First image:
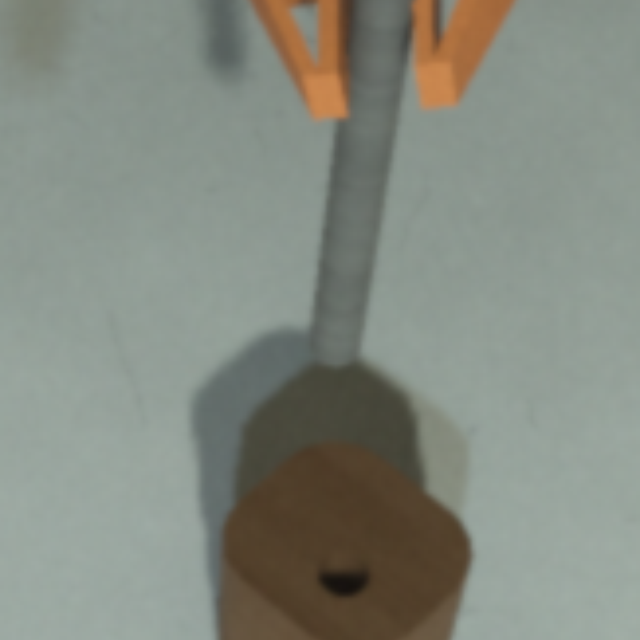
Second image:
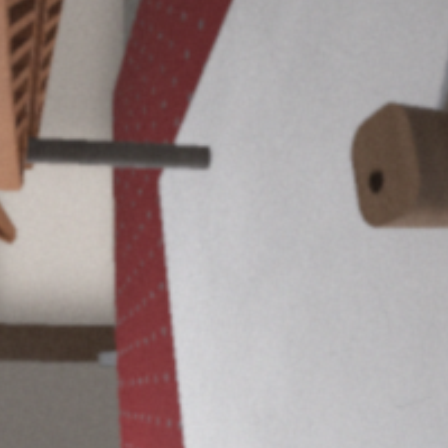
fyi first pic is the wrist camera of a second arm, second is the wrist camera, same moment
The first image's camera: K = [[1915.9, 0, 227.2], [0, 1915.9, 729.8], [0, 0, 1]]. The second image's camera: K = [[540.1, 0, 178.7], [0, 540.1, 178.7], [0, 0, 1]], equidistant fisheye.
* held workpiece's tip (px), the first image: (334, 345)
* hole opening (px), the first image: (343, 574)
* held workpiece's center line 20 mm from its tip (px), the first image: (353, 212)
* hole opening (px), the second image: (375, 180)
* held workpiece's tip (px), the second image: (207, 157)
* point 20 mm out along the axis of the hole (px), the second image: (306, 176)
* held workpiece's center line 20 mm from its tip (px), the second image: (118, 153)
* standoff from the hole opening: 0.0431 m
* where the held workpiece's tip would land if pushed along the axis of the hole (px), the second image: (368, 168)
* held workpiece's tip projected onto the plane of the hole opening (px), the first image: (308, 564)
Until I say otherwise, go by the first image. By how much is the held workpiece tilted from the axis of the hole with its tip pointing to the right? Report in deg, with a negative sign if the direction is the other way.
-1
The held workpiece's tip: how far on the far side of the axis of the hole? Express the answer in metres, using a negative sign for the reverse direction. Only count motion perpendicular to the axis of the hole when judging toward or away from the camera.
0.0007
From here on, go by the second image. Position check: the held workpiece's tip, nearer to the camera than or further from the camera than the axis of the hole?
further
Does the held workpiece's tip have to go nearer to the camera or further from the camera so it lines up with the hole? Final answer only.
nearer
